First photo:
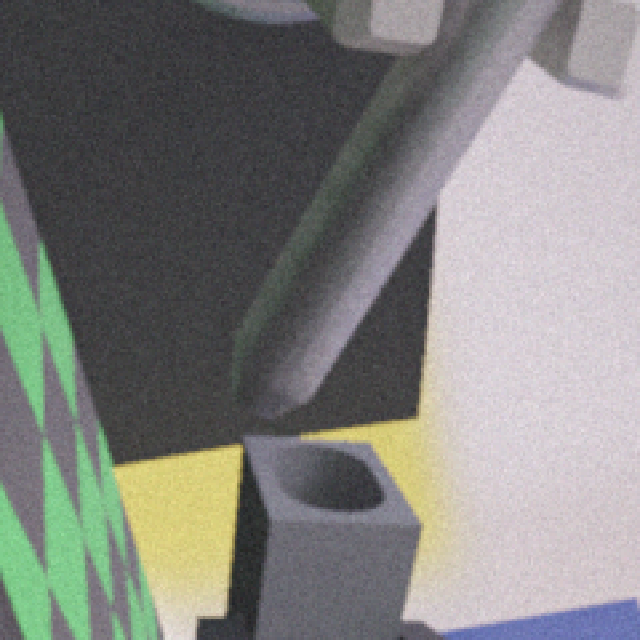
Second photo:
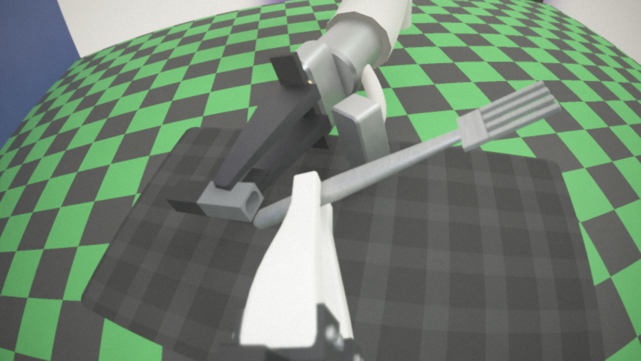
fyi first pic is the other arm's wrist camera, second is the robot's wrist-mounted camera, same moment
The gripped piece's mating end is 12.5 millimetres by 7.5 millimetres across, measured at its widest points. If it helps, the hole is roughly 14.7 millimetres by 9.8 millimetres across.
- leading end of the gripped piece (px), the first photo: (252, 397)
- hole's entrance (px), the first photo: (326, 476)
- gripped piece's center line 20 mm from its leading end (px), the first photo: (358, 222)
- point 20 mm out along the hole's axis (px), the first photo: (354, 260)
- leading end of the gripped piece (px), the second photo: (257, 221)
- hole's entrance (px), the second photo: (252, 202)
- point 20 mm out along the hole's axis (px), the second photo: (281, 204)
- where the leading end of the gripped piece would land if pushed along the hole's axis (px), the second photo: (251, 220)
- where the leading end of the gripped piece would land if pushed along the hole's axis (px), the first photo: (248, 439)

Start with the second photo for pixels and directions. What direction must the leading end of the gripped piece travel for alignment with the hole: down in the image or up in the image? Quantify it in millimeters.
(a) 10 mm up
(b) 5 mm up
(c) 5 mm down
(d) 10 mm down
a

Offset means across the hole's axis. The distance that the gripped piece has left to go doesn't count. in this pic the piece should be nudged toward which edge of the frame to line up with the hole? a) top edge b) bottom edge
a

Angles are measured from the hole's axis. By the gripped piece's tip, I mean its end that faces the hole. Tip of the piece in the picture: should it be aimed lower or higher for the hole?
higher

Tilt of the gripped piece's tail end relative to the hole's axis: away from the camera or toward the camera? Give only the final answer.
toward
